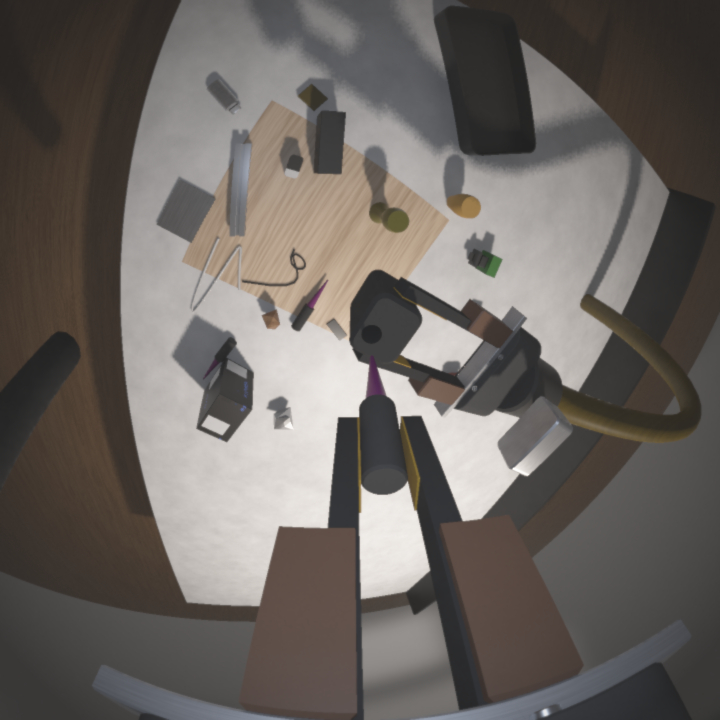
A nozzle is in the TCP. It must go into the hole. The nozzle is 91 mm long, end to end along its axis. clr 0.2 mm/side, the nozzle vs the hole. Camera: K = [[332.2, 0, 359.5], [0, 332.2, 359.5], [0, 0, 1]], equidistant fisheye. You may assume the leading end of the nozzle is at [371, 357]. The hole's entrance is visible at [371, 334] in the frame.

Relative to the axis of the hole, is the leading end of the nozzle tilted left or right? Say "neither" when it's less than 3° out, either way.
neither
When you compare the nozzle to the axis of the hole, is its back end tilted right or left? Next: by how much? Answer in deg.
0°
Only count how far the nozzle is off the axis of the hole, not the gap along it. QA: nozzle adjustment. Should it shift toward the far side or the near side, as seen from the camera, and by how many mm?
Near side, 10.5 mm
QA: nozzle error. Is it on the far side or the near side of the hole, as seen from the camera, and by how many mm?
Far side, 10.5 mm
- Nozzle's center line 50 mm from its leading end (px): [377, 411]
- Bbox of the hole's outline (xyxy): [361, 324, 382, 343]
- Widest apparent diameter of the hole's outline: 21 px
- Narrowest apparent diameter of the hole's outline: 19 px
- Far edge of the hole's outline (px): [372, 343]
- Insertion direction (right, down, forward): [-0.02, -0.48, 0.88]
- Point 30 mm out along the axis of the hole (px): [374, 359]
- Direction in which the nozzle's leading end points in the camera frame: [-0.02, -0.48, 0.88]
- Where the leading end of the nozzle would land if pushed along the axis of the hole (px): [371, 350]
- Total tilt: 0°
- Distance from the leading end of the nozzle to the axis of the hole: 10.6 mm
